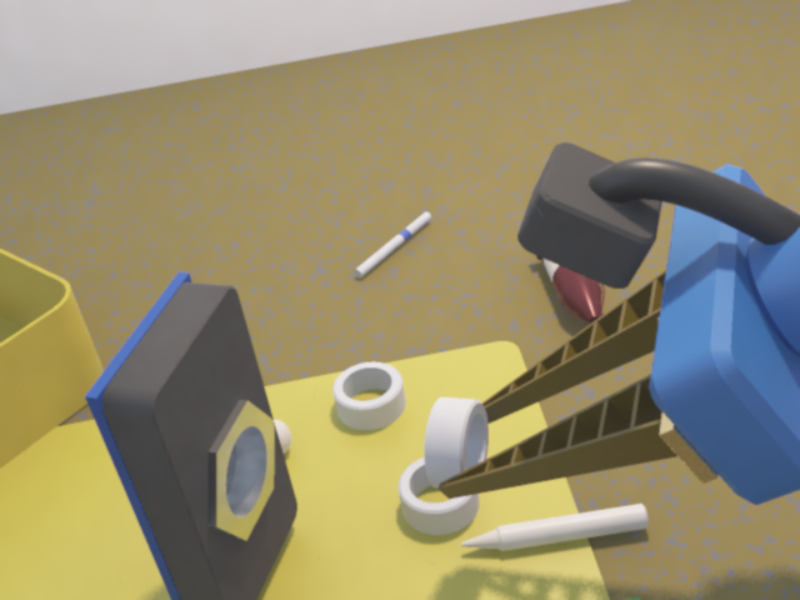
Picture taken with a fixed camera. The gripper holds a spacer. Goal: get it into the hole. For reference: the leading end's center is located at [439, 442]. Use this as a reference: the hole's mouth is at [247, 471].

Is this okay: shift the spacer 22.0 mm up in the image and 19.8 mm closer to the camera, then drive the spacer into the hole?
No. That move goes the wrong way. Tilt the spacer's tail end 4° farther from the camera, pivoting on its leading end. Move the spacer 22.0 mm down in the image and 19.8 mm closer to the camera. Then push it straight in.
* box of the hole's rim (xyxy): [226, 426, 266, 516]
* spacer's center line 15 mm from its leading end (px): [474, 445]
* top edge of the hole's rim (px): [253, 426]
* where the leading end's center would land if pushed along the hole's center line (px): [273, 422]
